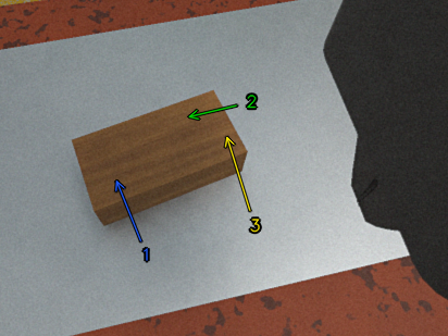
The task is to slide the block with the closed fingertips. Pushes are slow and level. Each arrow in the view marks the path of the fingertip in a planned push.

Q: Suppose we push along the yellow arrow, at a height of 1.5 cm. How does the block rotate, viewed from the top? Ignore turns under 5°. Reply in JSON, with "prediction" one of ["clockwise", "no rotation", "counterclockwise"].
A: {"prediction": "counterclockwise"}
